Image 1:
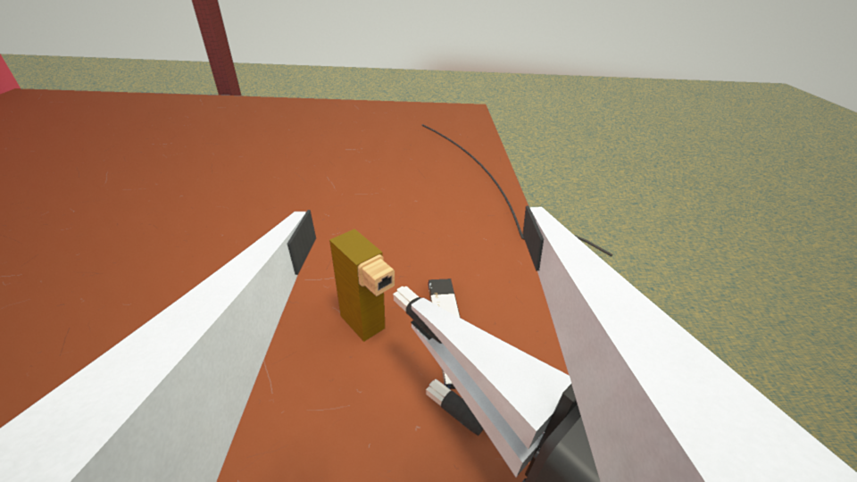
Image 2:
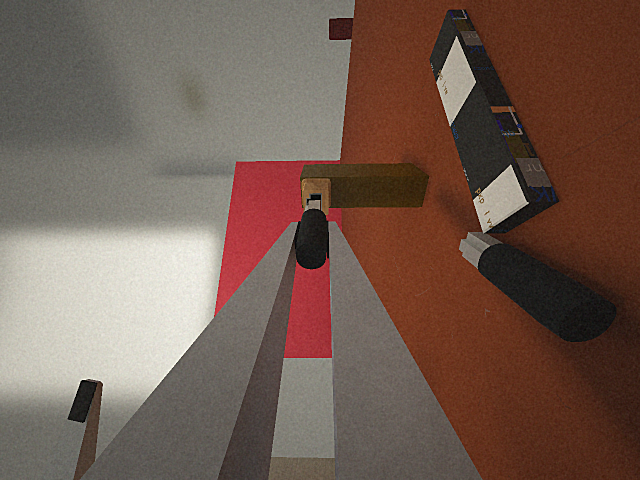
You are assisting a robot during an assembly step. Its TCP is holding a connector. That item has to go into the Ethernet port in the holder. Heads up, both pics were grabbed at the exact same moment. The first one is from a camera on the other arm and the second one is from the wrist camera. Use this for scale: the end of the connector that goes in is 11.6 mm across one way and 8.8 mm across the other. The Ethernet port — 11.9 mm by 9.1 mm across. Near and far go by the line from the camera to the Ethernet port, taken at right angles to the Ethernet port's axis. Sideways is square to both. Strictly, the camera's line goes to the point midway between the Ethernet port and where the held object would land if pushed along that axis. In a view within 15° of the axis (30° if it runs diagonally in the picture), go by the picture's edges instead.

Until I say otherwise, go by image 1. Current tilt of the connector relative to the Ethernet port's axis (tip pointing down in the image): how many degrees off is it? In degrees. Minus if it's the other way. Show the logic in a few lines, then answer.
Tip at (399, 293)
10 mm back along its center line: (408, 301)
If it were straight, that would be at (408, 301)
The difference has a component of 0.0 px down in the image
At about 1.45 px/mm, that's 0.0 / 1.45 = 0.0 mm
Its tail end leans asin(0.0 / 10) = 0° that way
So: 0
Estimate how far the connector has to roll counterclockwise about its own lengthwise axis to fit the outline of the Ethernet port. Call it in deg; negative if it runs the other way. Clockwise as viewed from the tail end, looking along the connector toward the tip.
-1
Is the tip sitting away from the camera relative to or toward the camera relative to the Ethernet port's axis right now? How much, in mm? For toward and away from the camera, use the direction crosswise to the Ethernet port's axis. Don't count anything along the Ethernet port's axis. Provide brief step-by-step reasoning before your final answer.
Image 1: tip at (399, 293), Ethernet port at (385, 282)
Image 2: tip at (315, 209), Ethernet port at (315, 202)
Let g be the gap along the axis, d the offset away from image 1's camera, and s the offset downward in image 1
s ≈ -1.7 mm
In image 1 it looks 12.6 mm out along the axis: 0.81 g + 0.58 d = 12.6
In image 2 it looks 3.7 mm out along the axis: 0.38 g - 0.55 d + 0.74 s = 3.7
Solving: g = 14.7 mm, d = 1.2 mm
So: Away, 1.2 mm
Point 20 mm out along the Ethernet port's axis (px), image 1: (402, 298)
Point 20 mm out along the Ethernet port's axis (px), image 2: (314, 216)
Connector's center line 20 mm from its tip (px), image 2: (313, 224)
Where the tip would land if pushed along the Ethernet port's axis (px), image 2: (315, 200)
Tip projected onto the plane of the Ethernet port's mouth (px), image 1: (387, 281)
